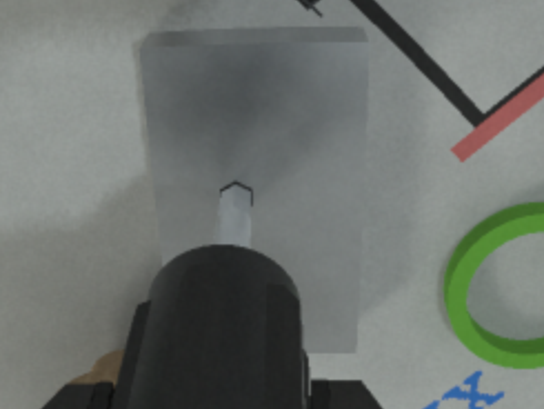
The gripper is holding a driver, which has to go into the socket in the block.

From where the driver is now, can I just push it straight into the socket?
Yes. It's lined up and straight, so guide it straight in.
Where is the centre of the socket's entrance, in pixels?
(236, 197)
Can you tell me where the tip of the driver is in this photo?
(236, 198)
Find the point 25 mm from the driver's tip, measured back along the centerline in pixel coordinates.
(228, 267)
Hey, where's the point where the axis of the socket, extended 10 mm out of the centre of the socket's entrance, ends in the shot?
(233, 222)
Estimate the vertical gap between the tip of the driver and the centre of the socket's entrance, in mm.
0.2
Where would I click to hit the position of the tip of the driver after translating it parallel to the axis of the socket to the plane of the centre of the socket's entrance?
(236, 198)
